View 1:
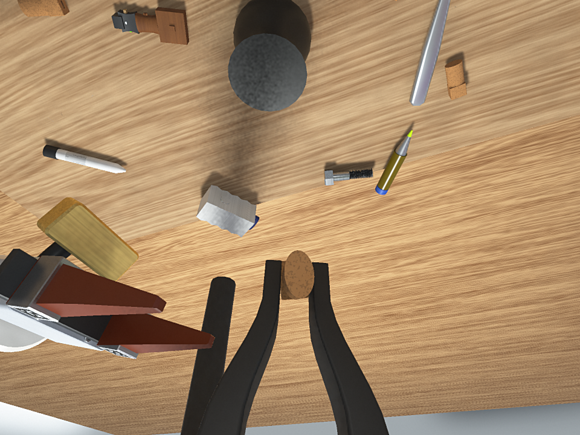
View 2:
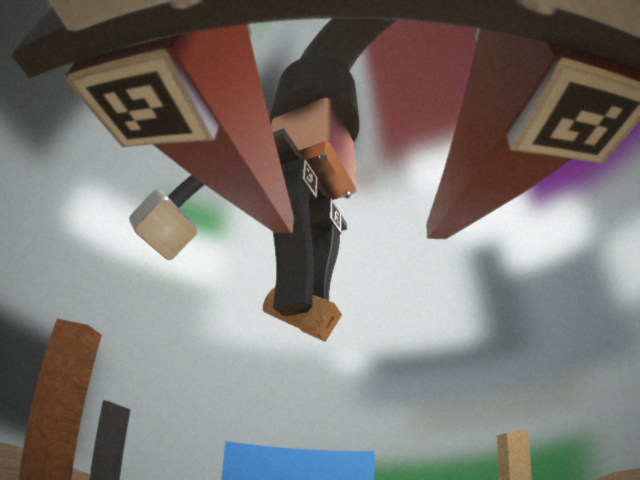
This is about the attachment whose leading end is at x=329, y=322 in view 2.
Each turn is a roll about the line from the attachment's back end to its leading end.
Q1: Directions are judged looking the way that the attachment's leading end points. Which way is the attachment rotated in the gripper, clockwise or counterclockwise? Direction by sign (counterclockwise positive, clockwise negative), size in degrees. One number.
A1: +8
